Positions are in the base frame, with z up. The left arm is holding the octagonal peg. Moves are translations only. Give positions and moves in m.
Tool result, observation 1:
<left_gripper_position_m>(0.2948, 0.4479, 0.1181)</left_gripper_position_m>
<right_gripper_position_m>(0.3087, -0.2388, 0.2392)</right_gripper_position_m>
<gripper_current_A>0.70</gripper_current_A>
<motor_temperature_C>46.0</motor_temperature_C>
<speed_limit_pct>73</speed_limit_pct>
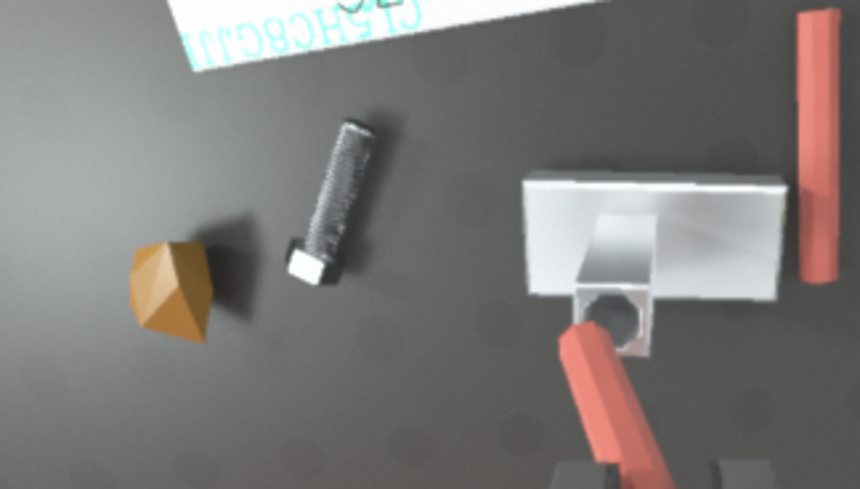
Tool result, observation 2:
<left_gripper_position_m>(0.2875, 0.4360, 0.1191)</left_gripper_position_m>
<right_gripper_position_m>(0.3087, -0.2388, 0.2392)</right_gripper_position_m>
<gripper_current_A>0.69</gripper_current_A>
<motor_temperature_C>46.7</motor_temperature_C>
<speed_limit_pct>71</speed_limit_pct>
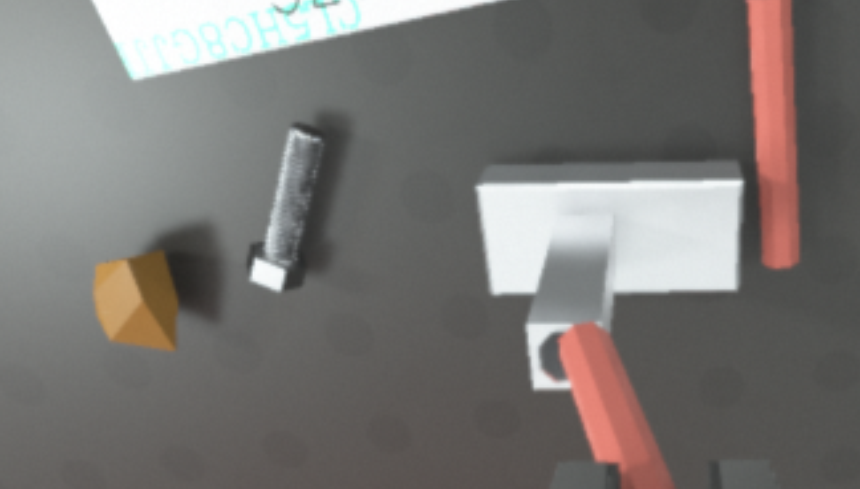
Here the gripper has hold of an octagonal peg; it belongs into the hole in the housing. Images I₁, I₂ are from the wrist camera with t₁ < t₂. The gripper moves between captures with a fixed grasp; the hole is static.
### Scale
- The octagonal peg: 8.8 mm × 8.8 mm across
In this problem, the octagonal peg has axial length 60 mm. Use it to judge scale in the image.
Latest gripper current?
0.69 A

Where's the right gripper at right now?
(0.3087, -0.2388, 0.2392)

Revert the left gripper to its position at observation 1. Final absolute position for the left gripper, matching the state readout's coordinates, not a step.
(0.2948, 0.4479, 0.1181)

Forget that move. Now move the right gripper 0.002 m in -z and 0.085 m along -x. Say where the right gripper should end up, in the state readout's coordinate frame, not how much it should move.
(0.2237, -0.2388, 0.2372)

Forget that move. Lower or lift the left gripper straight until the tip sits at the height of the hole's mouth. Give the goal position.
(0.2875, 0.4360, 0.1175)
